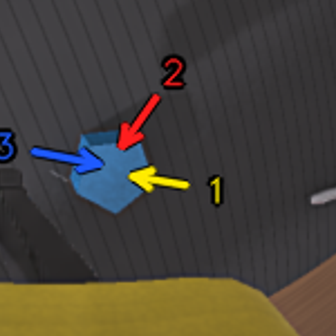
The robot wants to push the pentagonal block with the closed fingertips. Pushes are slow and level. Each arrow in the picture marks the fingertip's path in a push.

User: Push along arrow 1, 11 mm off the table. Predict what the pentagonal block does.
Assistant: It slides along with almost no turn.
